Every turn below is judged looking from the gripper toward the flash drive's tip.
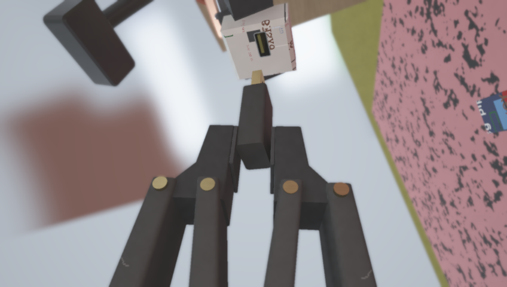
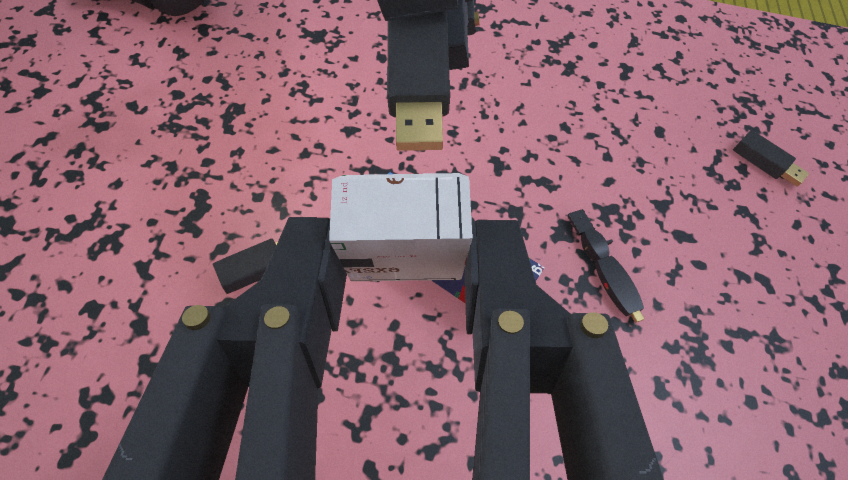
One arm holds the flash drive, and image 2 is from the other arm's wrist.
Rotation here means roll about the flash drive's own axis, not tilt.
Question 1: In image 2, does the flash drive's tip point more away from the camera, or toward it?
Toward
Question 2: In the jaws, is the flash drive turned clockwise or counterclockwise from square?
Counterclockwise
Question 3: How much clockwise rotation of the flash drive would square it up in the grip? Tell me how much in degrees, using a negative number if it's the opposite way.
+12
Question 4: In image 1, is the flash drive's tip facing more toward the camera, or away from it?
Away
